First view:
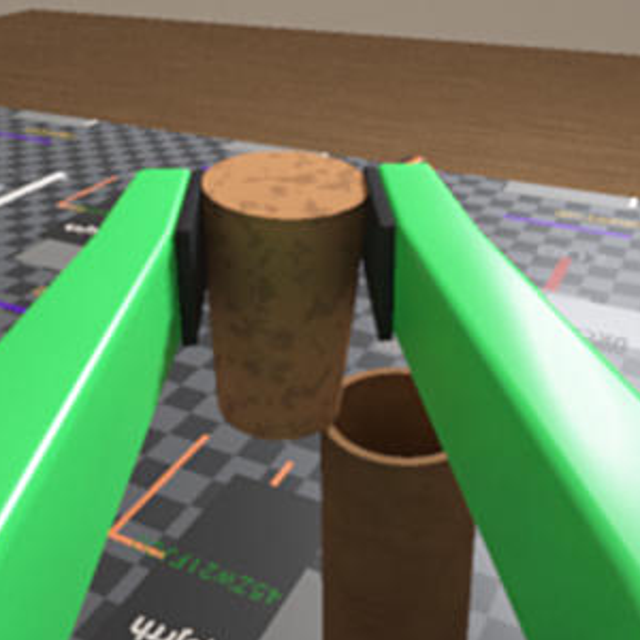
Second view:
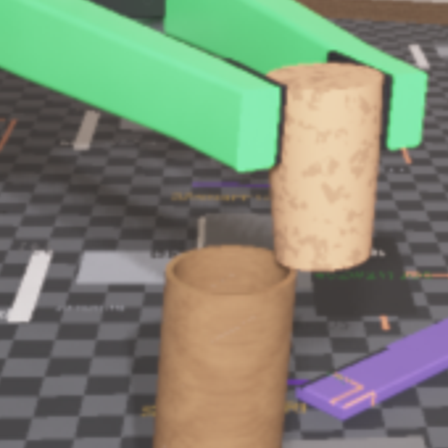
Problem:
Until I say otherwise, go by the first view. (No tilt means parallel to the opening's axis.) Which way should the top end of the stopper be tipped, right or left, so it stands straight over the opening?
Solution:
It should be tipped left.
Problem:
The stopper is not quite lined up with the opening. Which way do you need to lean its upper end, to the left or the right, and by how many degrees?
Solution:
To the left, 3.2°
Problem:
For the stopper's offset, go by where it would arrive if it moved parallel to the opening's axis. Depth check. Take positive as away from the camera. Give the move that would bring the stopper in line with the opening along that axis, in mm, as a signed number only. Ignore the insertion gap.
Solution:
-2
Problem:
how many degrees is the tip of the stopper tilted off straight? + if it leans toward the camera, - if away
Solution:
-3.3°
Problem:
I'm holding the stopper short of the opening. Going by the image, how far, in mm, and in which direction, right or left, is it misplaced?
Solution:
20 mm, left
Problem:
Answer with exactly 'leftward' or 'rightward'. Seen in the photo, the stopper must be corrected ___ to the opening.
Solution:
rightward
